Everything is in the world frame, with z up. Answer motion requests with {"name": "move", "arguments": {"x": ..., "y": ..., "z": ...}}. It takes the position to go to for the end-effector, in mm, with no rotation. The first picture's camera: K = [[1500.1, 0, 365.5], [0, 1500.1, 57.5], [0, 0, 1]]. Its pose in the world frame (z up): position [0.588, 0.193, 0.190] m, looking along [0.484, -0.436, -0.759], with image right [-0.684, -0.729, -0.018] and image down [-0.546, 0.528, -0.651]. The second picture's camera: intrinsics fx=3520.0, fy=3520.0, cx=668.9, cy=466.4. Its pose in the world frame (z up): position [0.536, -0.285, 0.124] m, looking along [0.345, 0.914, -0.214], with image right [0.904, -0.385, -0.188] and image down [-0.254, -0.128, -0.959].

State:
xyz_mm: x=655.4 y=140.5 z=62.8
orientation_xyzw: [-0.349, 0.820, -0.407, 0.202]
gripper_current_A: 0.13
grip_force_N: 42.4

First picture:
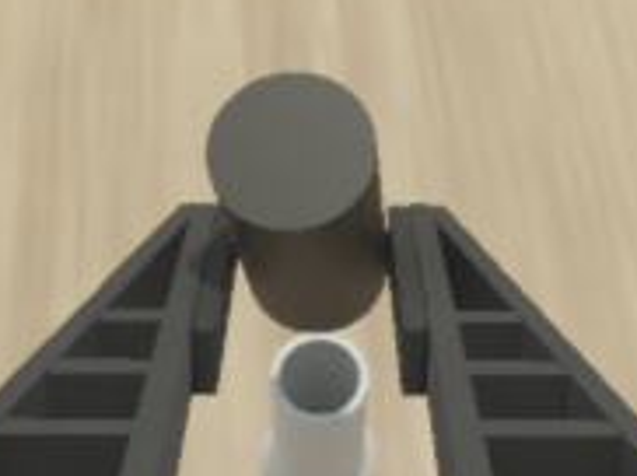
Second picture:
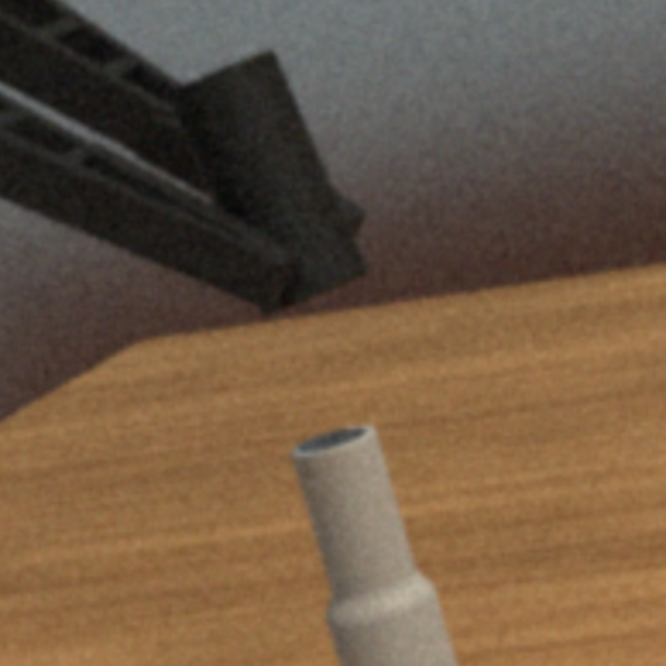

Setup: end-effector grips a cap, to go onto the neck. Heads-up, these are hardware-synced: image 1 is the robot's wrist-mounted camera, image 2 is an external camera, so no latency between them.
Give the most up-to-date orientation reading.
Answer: [-0.349, 0.820, -0.407, 0.202]
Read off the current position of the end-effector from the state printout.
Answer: x=655.4 y=140.5 z=62.8
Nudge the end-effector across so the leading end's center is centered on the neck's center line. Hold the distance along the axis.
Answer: {"name": "move", "arguments": {"x": 652.7, "y": 142.5, "z": 62.6}}
